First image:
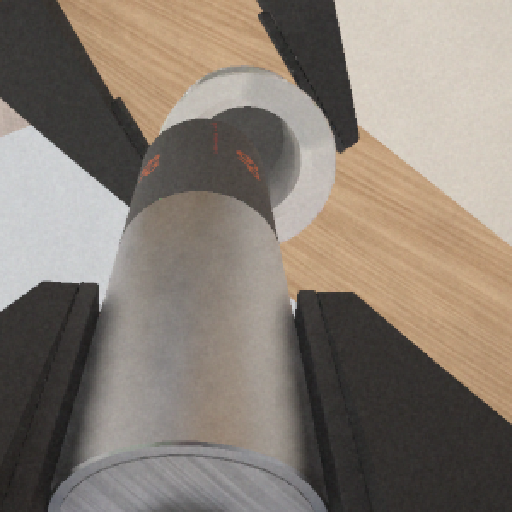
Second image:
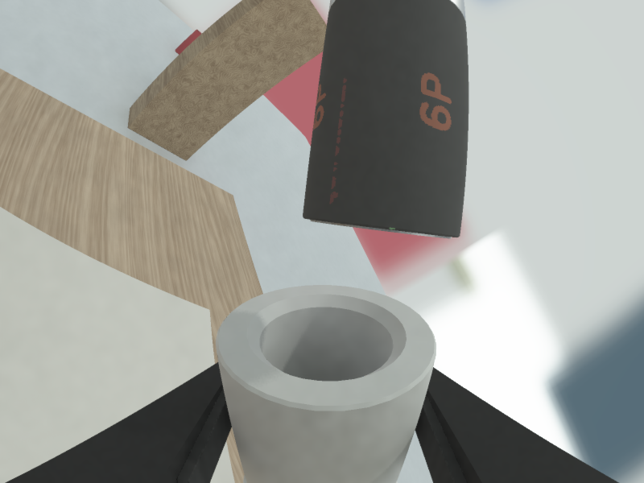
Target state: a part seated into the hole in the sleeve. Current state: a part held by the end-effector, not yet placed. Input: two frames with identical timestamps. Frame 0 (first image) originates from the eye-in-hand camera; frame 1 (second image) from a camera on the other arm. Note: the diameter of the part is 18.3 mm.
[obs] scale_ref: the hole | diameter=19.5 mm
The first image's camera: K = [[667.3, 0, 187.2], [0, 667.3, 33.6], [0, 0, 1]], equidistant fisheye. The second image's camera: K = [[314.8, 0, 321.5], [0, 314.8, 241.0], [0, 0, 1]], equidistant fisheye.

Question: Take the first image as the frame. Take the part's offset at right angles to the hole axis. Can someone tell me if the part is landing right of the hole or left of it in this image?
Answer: It's landing left of it.
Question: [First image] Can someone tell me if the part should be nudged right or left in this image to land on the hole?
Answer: It should be nudged right.
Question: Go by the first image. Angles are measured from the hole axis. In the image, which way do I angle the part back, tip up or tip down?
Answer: Tip down
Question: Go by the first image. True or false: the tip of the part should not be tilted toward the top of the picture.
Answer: True
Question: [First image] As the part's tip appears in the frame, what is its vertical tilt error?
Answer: Tip tilted up
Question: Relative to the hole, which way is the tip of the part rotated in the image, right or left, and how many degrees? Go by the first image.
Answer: Left, 2 degrees
